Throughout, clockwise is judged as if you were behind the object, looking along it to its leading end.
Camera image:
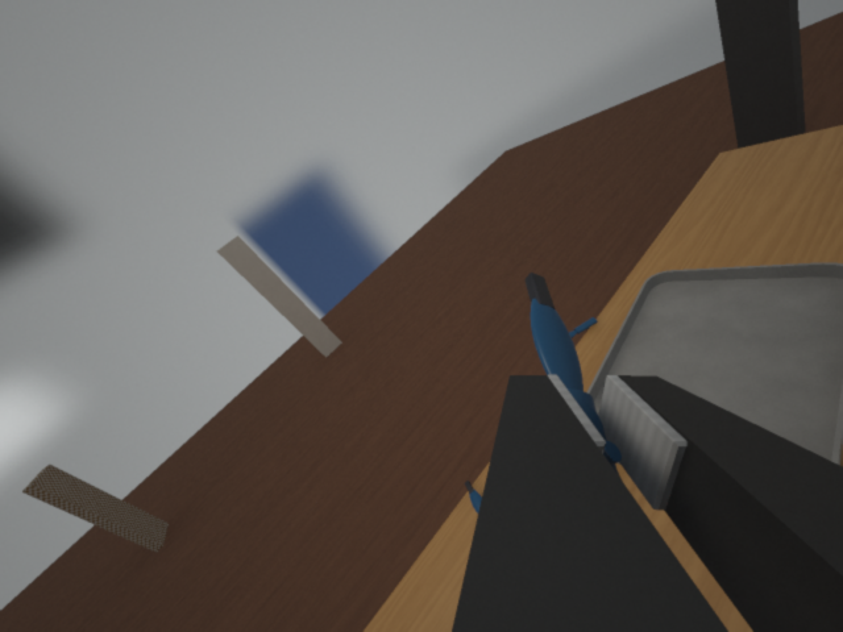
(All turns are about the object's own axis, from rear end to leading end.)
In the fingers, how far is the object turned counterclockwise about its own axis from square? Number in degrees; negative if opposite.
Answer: -22

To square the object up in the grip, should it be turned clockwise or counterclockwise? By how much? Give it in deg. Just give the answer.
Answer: counterclockwise, 22°
